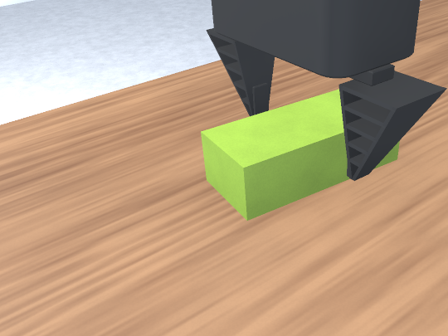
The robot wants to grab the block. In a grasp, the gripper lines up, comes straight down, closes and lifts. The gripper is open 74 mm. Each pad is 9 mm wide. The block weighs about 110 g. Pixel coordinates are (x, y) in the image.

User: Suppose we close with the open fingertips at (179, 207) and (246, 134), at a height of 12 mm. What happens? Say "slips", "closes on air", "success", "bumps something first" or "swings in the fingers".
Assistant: slips
